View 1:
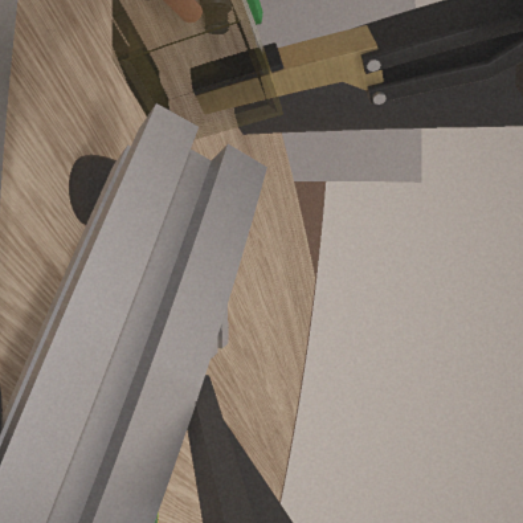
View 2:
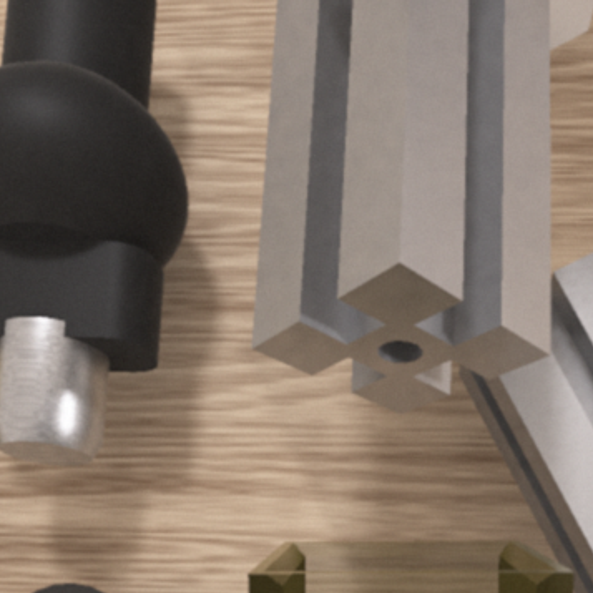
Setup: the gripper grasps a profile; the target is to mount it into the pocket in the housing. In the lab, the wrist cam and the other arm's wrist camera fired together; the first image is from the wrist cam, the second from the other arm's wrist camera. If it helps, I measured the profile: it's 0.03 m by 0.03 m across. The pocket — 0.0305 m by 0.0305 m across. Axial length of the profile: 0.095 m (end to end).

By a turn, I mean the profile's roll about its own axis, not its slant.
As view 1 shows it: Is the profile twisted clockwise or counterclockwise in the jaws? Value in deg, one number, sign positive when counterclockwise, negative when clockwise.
-19

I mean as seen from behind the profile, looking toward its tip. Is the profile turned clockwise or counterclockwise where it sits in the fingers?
Clockwise

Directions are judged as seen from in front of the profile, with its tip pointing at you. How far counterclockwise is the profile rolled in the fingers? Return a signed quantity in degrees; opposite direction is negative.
19
